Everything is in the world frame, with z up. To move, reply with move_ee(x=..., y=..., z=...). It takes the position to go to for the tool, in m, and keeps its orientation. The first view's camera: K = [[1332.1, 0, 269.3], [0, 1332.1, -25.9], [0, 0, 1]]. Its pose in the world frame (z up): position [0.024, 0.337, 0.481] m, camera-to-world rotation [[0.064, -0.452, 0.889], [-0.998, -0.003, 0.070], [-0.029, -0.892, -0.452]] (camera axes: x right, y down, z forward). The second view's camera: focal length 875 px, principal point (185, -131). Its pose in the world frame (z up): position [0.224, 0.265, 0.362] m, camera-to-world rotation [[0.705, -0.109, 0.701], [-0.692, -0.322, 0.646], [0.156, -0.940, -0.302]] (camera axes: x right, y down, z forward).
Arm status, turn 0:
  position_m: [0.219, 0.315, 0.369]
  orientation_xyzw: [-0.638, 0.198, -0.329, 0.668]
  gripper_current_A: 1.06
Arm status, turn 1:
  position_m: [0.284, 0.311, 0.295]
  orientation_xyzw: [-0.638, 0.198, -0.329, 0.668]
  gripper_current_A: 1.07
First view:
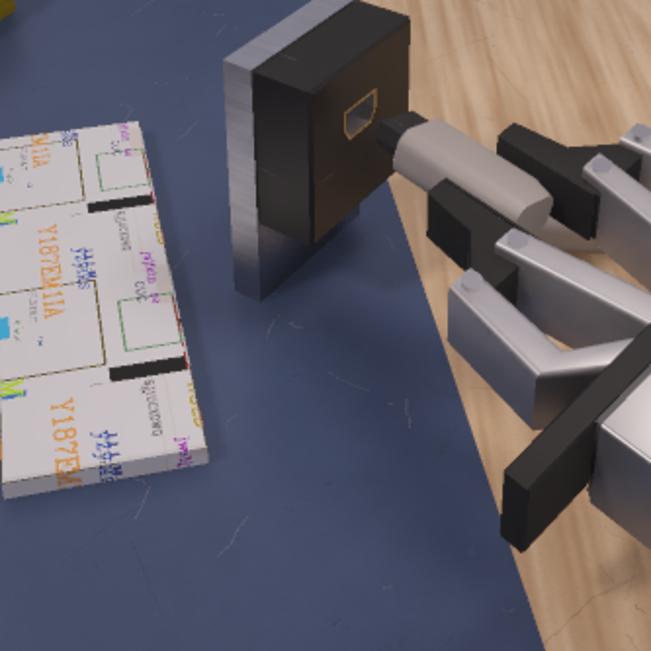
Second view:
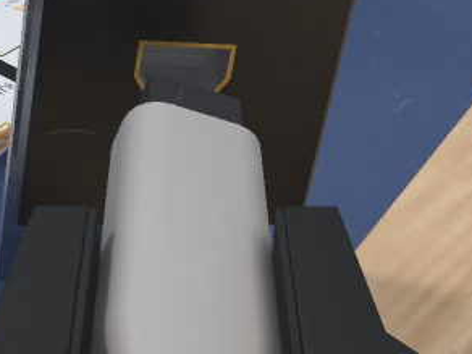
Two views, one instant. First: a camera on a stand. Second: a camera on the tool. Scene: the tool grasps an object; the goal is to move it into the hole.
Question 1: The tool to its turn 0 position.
move_ee(x=0.219, y=0.315, z=0.369)
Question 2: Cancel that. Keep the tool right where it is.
move_ee(x=0.284, y=0.311, z=0.295)
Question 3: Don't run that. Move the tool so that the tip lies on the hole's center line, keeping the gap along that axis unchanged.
move_ee(x=0.286, y=0.310, z=0.294)
